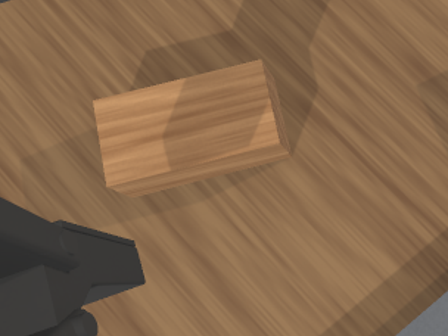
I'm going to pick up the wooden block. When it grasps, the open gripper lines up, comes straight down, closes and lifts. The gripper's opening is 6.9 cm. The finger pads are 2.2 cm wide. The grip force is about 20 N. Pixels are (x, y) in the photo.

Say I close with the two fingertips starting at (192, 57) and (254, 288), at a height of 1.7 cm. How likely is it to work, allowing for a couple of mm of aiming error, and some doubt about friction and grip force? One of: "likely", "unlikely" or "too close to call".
unlikely
